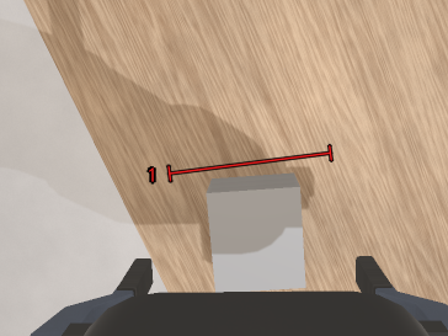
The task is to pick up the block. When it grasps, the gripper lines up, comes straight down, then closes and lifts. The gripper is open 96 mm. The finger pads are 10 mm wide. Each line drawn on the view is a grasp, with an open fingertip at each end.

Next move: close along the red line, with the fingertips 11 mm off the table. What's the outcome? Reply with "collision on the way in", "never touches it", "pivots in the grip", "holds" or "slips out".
never touches it
